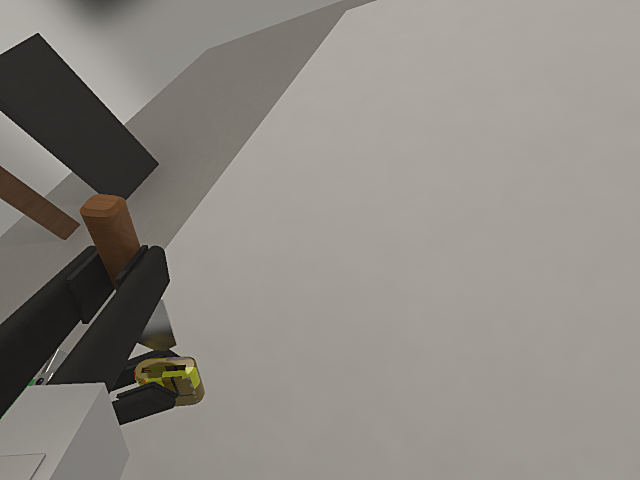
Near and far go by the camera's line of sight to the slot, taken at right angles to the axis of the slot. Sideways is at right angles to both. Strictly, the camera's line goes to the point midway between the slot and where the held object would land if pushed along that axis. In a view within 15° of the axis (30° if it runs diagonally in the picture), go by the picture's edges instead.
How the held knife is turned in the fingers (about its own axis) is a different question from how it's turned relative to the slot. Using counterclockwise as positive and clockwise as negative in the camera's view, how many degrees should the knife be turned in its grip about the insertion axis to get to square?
+5°
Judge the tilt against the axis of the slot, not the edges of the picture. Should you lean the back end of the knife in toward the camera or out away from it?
away
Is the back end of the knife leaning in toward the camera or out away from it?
toward
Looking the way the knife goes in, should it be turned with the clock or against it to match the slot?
Against it
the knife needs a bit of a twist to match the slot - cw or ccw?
ccw
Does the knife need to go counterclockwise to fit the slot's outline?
Yes
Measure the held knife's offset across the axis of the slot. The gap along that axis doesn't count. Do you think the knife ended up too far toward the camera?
No
